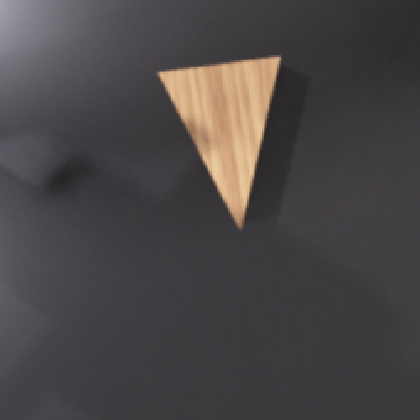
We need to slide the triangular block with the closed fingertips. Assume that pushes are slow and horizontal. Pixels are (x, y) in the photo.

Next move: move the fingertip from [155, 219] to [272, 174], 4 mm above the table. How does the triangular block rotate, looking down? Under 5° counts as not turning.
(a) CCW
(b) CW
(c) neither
a
